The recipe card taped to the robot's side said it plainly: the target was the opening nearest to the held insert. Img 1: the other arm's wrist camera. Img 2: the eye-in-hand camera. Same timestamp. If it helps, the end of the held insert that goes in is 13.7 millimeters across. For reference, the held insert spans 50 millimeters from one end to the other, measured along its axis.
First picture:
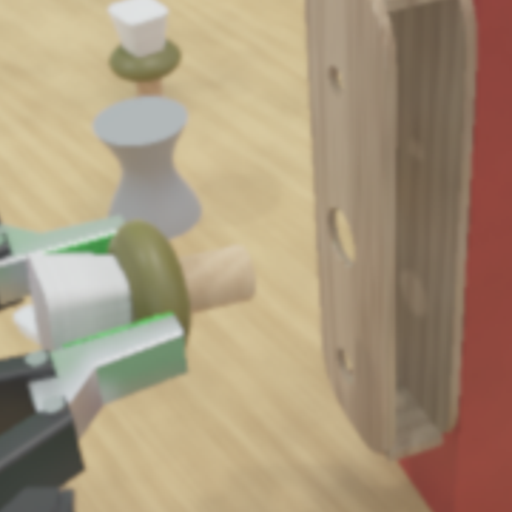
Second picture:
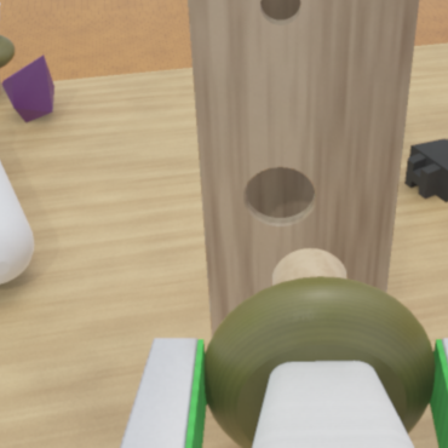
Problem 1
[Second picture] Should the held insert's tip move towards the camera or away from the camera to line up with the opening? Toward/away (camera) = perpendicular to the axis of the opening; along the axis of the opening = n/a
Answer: Away
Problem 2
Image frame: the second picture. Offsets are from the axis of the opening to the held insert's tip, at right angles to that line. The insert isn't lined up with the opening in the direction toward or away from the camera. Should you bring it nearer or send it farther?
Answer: Farther
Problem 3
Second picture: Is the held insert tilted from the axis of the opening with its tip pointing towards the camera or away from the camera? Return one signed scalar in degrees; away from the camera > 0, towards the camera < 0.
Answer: 6
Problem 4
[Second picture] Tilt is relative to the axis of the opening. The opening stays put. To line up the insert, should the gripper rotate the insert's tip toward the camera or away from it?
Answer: Rotate the tip 6° toward the camera.
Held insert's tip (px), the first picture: (246, 272)
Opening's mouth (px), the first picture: (340, 237)
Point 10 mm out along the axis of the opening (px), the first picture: (303, 248)
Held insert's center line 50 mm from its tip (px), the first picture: (42, 318)
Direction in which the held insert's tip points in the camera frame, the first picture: [0.93, -0.21, 0.29]
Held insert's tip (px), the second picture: (309, 277)
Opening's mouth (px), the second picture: (280, 197)
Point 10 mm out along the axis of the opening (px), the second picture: (280, 226)
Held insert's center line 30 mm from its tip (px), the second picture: (321, 402)
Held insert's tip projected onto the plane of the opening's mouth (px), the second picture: (304, 189)
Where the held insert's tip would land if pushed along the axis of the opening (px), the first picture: (349, 241)
